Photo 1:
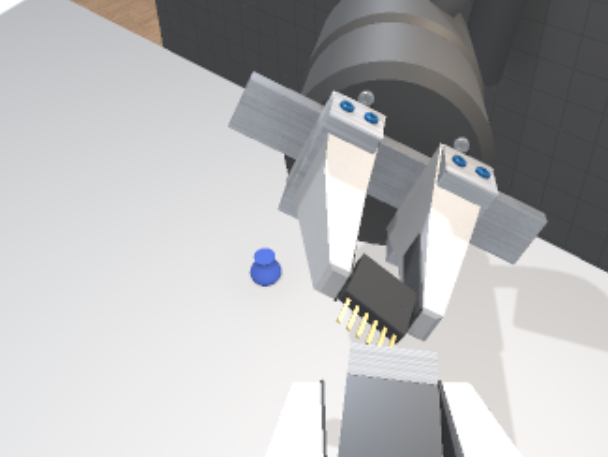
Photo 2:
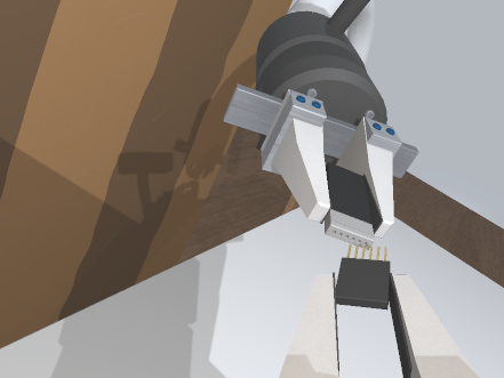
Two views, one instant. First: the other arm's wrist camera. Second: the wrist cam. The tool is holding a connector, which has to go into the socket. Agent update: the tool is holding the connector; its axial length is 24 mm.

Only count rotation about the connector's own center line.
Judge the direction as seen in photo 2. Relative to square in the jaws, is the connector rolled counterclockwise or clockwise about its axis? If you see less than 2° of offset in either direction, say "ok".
counterclockwise
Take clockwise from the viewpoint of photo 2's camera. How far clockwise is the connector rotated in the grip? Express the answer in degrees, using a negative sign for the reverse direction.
-6
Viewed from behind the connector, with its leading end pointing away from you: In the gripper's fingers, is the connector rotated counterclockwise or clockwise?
counterclockwise
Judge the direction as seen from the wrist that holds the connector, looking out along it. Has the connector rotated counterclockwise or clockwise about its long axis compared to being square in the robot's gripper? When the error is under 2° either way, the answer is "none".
counterclockwise
